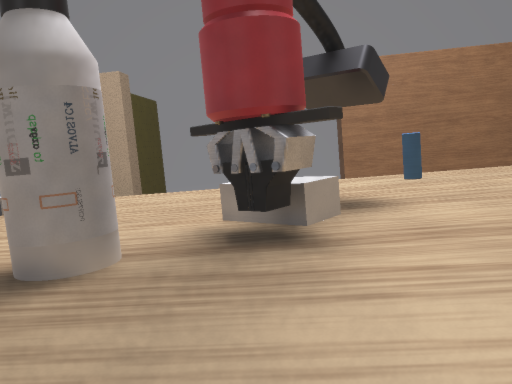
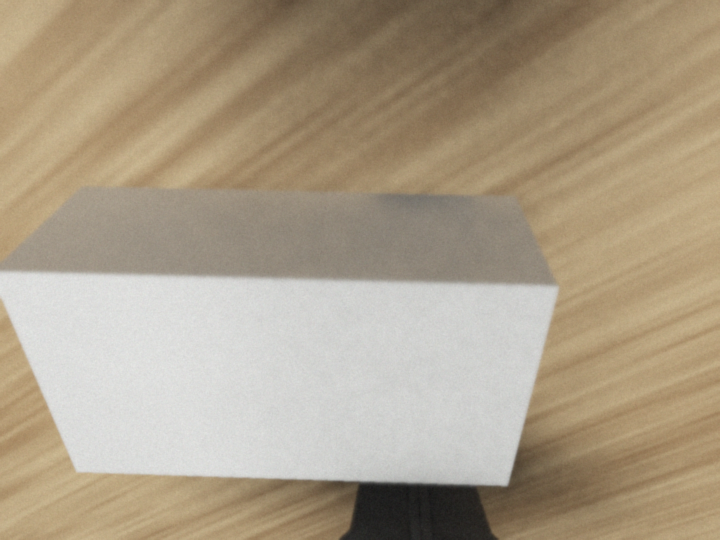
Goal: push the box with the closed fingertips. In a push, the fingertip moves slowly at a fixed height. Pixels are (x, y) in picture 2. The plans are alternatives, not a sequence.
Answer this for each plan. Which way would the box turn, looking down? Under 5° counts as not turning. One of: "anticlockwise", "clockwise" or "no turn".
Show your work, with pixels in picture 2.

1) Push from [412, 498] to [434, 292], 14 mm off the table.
Center of mass: [294, 335]
Looking along the push, its line passes 22 mm right of the center of mass.
Pushing on the right turns it counterclockwise.
Answer: anticlockwise

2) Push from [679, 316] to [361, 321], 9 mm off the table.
Center of mass: [294, 335]
Looking along the push, its line passes 1 mm left of the center of mass.
That leaves almost no lever to turn it.
Answer: no turn
